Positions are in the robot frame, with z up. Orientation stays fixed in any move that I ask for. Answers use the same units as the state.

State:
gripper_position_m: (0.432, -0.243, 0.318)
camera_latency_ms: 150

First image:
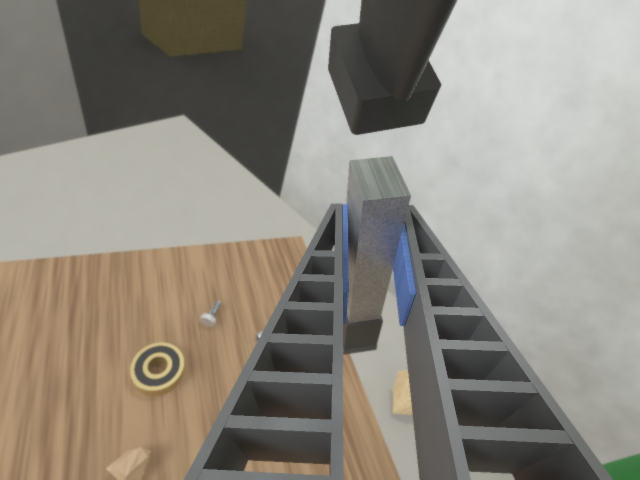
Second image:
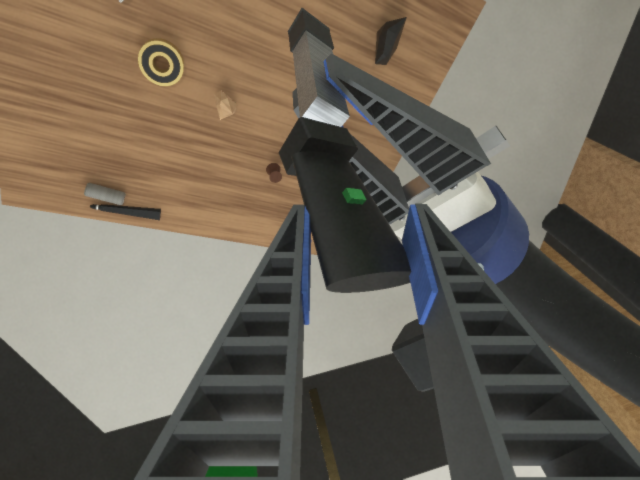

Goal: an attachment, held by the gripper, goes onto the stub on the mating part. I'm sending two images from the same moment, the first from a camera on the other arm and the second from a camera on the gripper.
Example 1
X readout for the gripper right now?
0.432 m
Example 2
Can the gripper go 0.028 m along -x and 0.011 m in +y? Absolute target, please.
(0.404, -0.232, 0.318)
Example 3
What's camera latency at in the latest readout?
150 ms
